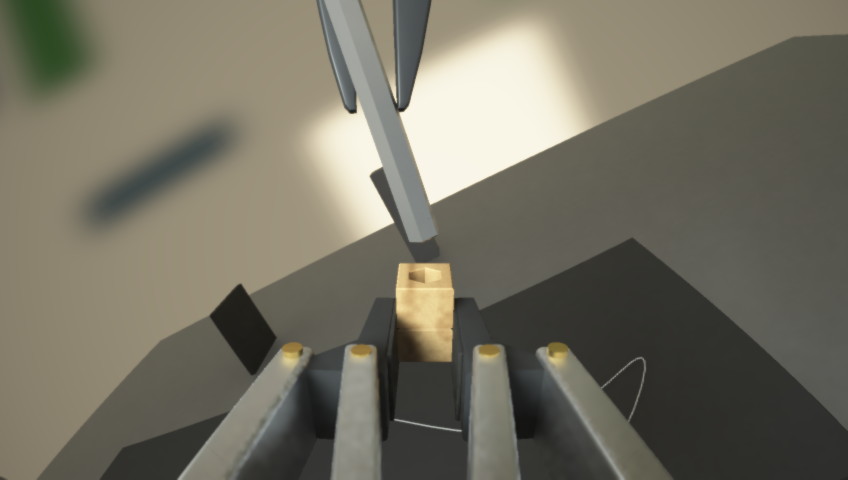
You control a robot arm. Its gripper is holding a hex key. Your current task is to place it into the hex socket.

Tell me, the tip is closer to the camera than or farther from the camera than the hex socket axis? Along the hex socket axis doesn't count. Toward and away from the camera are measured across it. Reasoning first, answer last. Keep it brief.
Tip at (424, 236), hex socket at (424, 275)
Gap along the axis ≈ 9.4 mm
Pushed straight in, it lands at (424, 268)
Its miss has a component of 6.9 px farther from the camera
Scale that way ≈ 1.54 px/mm
Offset = 6.9 / 1.54 = 4.5 mm
So: Farther
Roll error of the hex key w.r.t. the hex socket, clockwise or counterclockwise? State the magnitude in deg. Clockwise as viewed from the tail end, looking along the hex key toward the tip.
Clockwise, 5°
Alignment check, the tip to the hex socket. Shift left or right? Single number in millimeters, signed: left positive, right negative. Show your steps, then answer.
Tip at (424, 236), hex socket at (424, 275)
Gap along the axis ≈ 9.4 mm
Pushed straight in, it lands at (424, 268)
Its miss has a component of 0.4 px left
Scale that way ≈ 3.63 px/mm
Offset = 0.4 / 3.63 = 0.1 mm
So: -0.1
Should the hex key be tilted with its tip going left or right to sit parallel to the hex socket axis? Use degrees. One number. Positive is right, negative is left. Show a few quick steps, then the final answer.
Tip at (424, 236)
50 mm back along its center line: (362, 58)
If it were straight, that would be at (424, 48)
The difference has a component of 61.5 px left
At about 4.03 px/mm, that's 61.5 / 4.03 = 15.3 mm
Its tail end leans asin(15.3 / 50) = 18° that way, so its tip points right
So: -18
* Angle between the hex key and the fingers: 28°
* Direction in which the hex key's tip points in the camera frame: [0.31, 0.88, 0.36]
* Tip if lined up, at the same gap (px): (424, 242)
